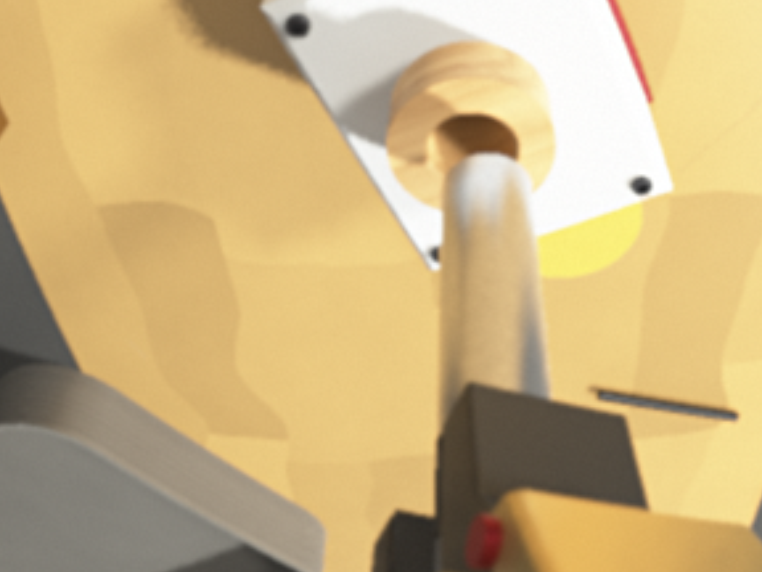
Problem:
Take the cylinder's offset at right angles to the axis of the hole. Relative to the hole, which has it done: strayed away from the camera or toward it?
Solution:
away

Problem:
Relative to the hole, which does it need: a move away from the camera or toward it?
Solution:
toward

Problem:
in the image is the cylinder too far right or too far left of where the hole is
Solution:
too far right
